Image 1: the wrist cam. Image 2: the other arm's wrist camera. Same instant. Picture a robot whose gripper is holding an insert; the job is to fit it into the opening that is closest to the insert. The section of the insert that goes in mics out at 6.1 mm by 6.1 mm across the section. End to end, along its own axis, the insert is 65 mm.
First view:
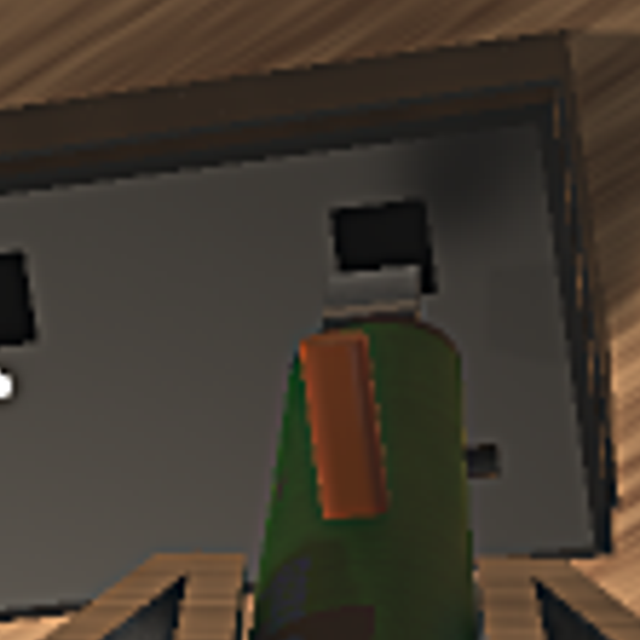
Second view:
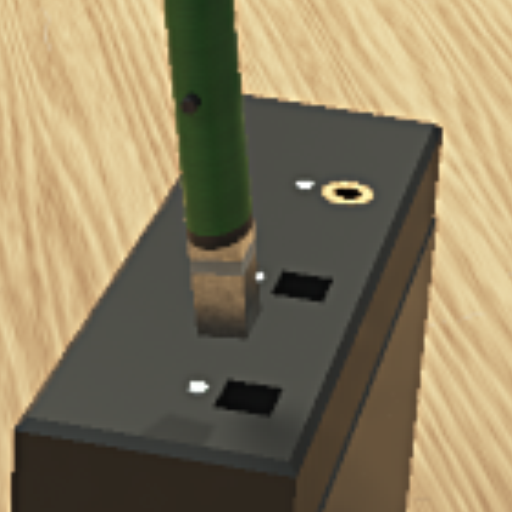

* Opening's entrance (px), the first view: (383, 251)
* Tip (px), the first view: (378, 311)
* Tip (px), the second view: (229, 325)
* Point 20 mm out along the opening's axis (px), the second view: (258, 250)
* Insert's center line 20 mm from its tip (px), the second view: (215, 174)
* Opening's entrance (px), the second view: (248, 397)
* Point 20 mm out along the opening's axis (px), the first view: (358, 295)
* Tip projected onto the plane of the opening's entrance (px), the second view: (225, 394)

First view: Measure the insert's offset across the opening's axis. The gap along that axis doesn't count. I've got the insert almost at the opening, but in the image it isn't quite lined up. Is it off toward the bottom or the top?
bottom
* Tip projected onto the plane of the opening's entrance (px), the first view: (389, 289)

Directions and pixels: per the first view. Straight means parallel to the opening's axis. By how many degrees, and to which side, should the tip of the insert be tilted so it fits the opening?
3.8° to the right

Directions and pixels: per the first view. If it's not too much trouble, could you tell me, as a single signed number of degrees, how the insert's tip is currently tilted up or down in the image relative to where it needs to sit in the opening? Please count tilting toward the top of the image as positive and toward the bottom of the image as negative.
+6.9°
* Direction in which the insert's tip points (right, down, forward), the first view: [0.06, -0.24, 0.97]

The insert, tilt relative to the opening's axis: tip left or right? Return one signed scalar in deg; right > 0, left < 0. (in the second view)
7.8
